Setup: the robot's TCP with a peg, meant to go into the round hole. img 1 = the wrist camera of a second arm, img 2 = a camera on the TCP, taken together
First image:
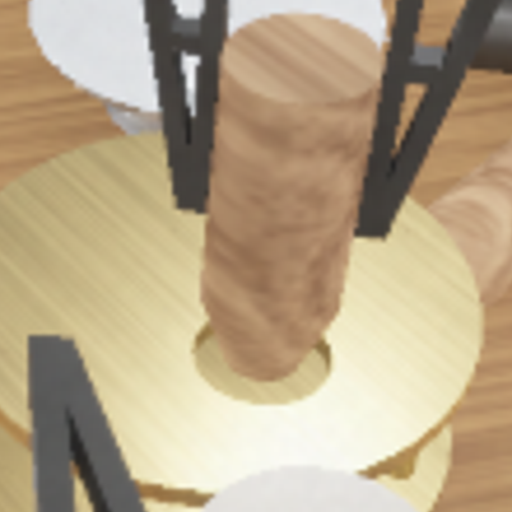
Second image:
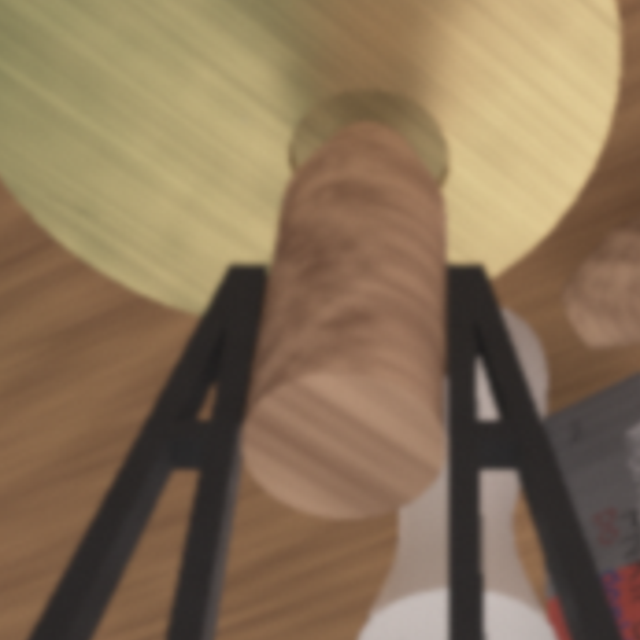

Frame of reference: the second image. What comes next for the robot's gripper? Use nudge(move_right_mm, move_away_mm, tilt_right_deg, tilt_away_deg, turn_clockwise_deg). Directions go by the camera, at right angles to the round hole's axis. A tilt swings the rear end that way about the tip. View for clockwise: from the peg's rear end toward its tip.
nudge(0.1, 0.1, 0, 0, 0)
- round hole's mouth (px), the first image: (262, 355)
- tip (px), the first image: (261, 354)
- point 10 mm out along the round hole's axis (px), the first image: (268, 309)
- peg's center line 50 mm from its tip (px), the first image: (297, 98)
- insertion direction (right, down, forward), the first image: [0.03, 0.71, 0.71]
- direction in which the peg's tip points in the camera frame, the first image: [0.04, 0.71, 0.71]
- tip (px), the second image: (368, 159)
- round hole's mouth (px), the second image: (369, 159)
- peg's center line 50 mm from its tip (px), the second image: (347, 405)
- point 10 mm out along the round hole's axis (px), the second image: (366, 200)
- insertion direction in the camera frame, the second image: [0.00, -0.61, 0.79]
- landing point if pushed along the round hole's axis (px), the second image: (368, 159)
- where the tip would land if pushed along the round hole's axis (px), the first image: (261, 354)
